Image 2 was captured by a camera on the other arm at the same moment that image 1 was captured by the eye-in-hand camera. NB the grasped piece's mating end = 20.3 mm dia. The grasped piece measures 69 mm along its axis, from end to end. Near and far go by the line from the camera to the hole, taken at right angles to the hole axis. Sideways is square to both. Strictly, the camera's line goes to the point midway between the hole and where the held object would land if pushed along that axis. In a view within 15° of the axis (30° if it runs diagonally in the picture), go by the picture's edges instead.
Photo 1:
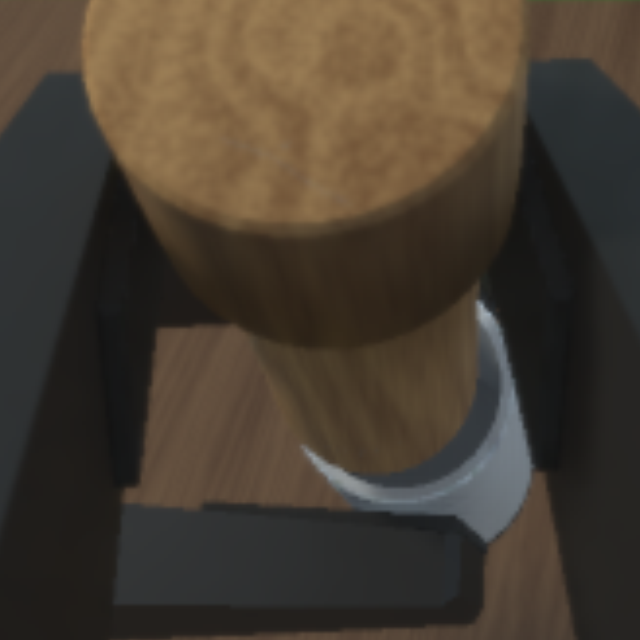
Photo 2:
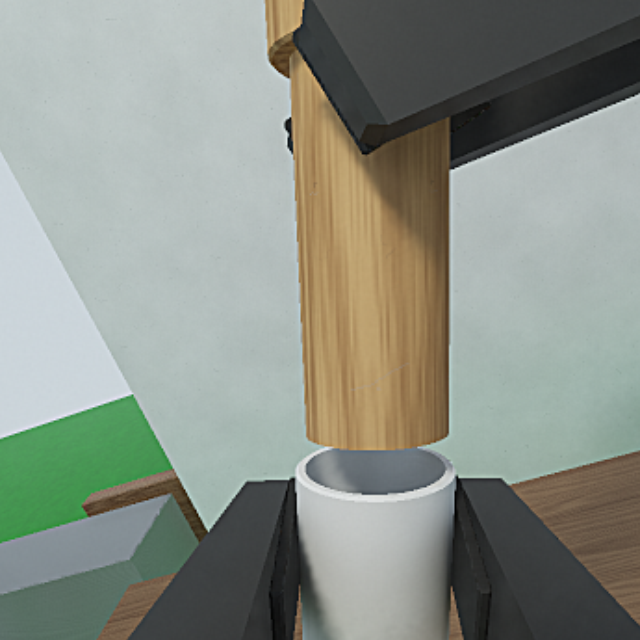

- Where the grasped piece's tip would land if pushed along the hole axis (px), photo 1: [383, 383]
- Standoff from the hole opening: 0.006 m
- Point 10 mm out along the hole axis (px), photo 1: [385, 354]
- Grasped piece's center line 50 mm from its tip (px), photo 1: [331, 156]
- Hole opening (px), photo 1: [399, 381]
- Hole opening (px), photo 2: [375, 466]
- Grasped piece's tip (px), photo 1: [374, 367]
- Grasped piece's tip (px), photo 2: [377, 432]
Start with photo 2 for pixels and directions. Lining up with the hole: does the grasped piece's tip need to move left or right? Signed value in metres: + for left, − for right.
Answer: 0.000
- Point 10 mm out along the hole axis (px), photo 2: [375, 400]
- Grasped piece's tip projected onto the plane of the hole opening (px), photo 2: [377, 470]
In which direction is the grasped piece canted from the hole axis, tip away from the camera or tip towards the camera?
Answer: Towards
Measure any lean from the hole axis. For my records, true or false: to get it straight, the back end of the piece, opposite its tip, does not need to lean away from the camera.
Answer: True
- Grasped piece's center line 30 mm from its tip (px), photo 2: [372, 211]
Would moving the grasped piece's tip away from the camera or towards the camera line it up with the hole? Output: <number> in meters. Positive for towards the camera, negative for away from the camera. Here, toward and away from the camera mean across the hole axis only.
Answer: -0.002
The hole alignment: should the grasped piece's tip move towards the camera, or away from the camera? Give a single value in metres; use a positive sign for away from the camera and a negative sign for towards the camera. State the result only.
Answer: 0.002
